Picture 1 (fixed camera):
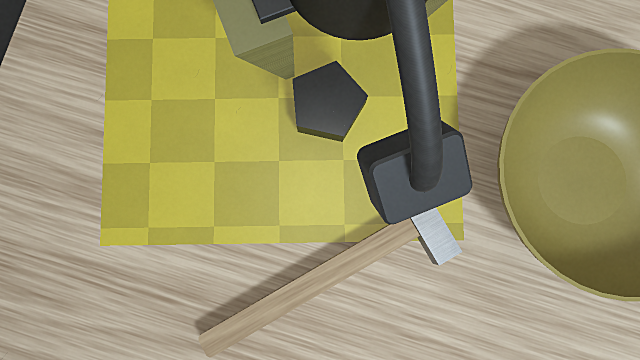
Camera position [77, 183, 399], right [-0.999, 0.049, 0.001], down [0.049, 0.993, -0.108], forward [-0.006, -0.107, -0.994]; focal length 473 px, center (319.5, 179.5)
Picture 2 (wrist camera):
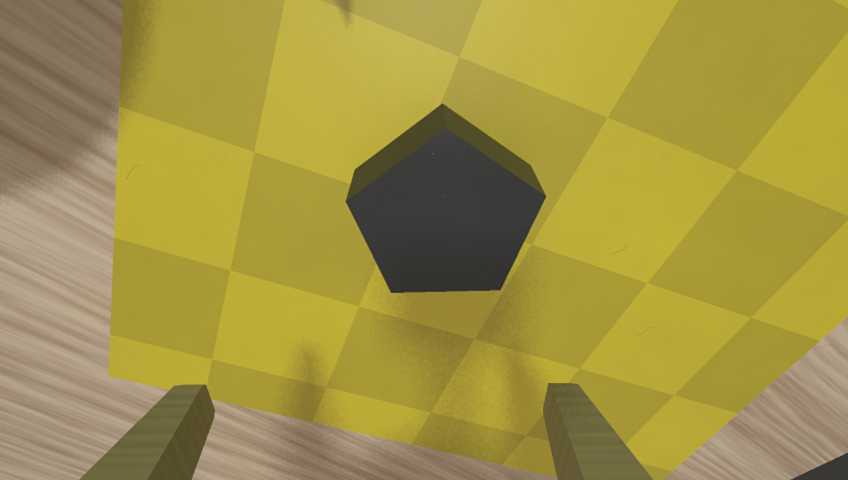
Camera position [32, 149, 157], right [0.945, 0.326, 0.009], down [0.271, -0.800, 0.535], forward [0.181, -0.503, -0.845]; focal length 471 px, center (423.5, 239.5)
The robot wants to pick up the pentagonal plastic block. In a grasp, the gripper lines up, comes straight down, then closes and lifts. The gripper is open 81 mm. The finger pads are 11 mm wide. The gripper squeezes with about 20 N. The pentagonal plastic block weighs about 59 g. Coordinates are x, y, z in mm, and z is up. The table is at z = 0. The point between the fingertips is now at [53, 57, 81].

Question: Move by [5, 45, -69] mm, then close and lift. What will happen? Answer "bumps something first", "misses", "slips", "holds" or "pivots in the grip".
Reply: slips

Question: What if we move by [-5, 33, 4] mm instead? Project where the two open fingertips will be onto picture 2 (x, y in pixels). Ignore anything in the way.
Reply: [195, 300] and [604, 298]

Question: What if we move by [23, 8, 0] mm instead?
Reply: [310, 396] and [644, 395]
